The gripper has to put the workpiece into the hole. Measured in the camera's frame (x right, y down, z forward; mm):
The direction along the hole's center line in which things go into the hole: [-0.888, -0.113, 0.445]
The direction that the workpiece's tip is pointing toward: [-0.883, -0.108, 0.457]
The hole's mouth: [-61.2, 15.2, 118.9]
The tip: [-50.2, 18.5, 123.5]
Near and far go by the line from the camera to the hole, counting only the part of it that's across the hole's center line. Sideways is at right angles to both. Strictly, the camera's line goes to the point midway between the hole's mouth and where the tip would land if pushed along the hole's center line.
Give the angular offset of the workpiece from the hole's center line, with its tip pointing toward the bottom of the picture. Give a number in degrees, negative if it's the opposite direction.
0
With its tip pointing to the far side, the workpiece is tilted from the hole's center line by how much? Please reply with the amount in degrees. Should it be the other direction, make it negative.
1
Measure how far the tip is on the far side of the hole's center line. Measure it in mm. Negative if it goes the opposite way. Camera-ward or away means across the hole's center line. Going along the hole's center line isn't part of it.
9.4
